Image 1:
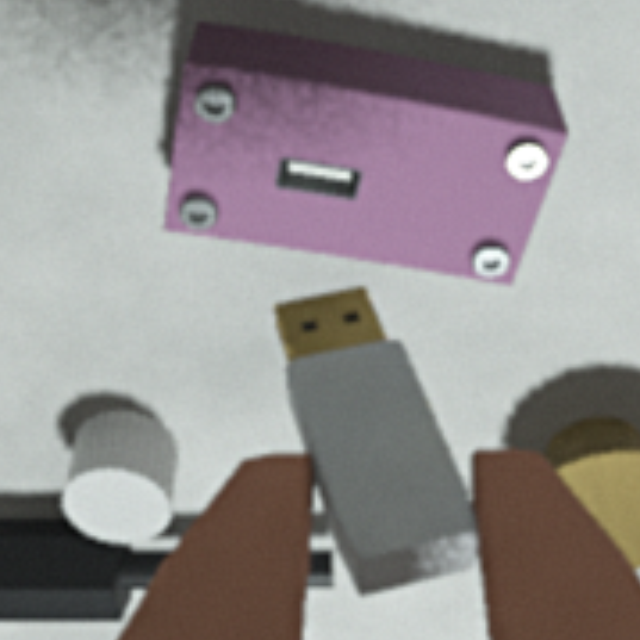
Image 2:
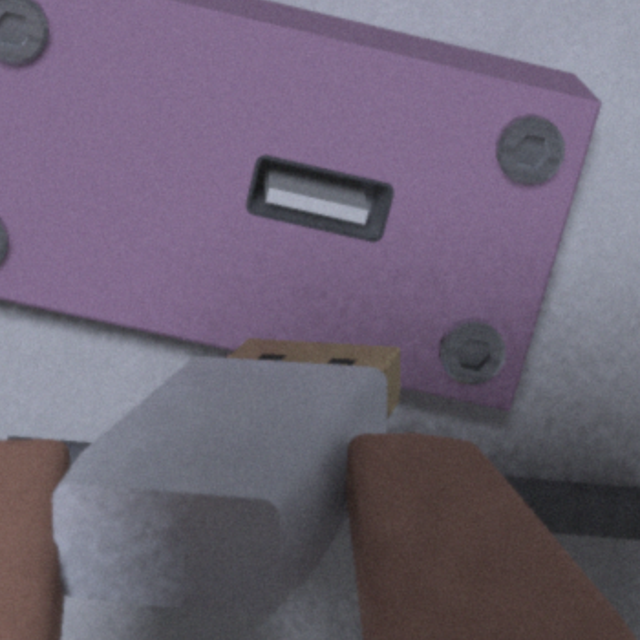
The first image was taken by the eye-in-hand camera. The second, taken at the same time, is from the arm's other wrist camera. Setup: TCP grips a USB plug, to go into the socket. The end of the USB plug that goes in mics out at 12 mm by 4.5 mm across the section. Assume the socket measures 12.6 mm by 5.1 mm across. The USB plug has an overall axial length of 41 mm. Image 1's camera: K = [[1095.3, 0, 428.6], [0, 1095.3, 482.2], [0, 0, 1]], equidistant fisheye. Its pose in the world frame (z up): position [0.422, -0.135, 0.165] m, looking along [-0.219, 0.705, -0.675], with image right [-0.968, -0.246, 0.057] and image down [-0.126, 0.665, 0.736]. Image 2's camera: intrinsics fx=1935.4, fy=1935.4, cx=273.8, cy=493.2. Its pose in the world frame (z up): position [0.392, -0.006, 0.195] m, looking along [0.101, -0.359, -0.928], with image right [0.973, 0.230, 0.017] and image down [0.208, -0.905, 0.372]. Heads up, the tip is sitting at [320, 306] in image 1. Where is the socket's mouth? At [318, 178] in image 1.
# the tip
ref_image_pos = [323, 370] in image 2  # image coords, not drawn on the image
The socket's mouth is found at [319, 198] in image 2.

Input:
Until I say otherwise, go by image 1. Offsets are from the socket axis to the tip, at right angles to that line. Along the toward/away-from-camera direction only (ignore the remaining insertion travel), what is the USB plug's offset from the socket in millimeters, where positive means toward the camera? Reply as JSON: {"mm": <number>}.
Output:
{"mm": 4}

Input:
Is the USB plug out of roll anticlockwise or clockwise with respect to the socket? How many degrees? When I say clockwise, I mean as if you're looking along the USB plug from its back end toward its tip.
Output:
14 deg anticlockwise

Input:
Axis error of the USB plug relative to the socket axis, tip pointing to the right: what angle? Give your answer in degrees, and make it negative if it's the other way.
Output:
-15

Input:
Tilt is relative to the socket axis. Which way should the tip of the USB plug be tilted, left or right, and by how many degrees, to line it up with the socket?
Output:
Right, 15 degrees

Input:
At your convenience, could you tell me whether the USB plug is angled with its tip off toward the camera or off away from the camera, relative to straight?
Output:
Toward

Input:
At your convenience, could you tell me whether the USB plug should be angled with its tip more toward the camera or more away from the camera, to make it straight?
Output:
Away
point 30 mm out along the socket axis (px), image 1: [314, 294]
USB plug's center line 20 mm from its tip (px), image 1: [362, 417]
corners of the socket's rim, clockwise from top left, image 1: [282, 159], [361, 172], [354, 198], [276, 185]
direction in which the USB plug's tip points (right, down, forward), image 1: [-0.31, -0.75, 0.59]
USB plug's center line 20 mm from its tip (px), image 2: [258, 443]
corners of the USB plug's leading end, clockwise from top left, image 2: [246, 337], [401, 346], [400, 404], [247, 393]
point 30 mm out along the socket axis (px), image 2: [334, 286]
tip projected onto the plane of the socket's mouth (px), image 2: [307, 243]
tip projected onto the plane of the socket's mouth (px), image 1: [325, 155]

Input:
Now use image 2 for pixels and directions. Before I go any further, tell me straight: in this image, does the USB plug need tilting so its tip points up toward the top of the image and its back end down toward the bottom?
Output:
Yes

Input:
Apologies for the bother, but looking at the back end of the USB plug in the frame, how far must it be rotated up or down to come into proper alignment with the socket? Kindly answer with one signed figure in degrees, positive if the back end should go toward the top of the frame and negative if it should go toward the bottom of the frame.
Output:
-4°
